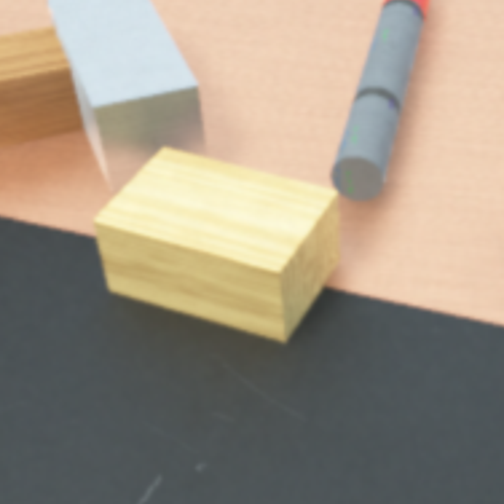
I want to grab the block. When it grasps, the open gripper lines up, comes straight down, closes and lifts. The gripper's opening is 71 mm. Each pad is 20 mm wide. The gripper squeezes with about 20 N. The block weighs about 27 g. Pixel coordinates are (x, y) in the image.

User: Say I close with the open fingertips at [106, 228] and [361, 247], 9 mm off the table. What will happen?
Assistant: It's held firmly, and lifts cleanly.
